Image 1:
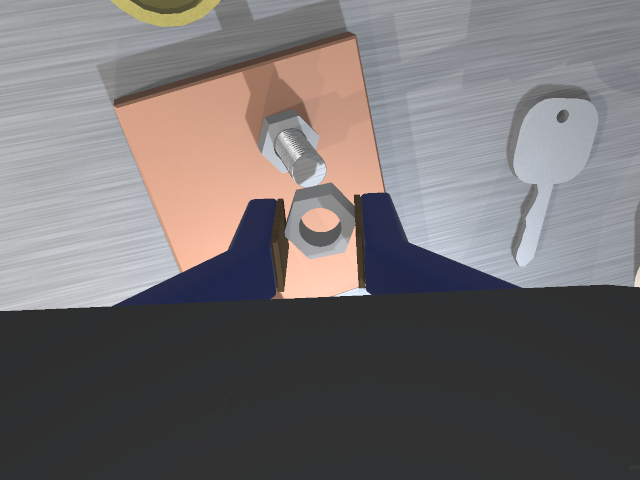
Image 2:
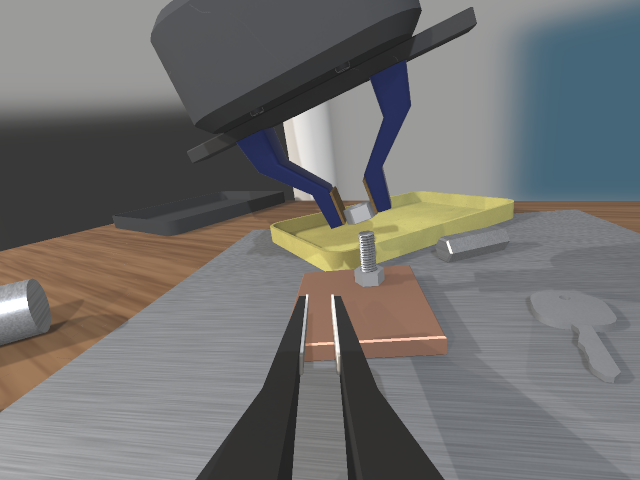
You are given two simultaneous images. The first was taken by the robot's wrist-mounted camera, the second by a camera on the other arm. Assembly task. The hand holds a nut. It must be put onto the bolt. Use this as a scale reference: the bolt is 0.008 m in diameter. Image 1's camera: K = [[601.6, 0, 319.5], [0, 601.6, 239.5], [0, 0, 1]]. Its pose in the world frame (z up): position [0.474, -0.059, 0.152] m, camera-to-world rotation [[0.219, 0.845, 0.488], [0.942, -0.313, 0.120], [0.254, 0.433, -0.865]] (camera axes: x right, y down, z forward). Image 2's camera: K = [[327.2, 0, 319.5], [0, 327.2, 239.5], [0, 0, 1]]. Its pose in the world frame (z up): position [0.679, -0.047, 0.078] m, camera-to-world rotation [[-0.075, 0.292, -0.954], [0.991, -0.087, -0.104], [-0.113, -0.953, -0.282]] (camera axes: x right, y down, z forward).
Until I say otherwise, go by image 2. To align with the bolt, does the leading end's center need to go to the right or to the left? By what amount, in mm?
right, 0.9 mm

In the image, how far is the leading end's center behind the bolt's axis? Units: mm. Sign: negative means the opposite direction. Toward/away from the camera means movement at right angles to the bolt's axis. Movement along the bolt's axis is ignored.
-6.3

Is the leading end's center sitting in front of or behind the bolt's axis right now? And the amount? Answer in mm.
in front, 6.3 mm

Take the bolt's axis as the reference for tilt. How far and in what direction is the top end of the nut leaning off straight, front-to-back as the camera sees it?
4° away from the camera

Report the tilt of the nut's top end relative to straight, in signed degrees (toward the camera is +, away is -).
-4°
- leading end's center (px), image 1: (320, 213)
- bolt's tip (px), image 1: (309, 171)
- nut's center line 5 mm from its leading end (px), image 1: (320, 223)
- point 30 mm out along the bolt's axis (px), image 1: (351, 230)
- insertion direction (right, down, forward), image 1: [-0.25, -0.43, 0.86]
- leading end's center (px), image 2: (363, 219)
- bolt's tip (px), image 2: (366, 232)
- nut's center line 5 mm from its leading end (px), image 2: (359, 209)
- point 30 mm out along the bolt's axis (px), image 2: (361, 170)
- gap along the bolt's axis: 8.4 mm
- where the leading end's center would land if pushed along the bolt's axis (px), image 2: (364, 236)
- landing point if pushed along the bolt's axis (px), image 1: (311, 198)
